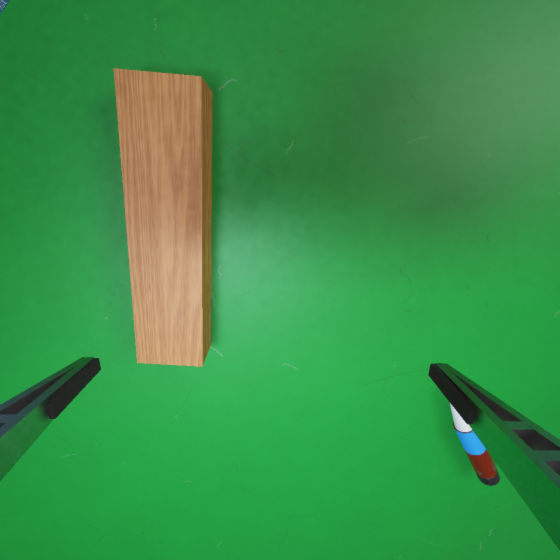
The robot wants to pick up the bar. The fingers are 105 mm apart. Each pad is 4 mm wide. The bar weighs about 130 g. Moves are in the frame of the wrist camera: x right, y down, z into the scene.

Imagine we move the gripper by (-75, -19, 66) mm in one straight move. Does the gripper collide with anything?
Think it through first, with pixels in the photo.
Path of the gripper's tip: (266, 366) to (133, 295)
Height above the table: 127 mm to 57 mm
Nothing is in the way.
Answer: No.
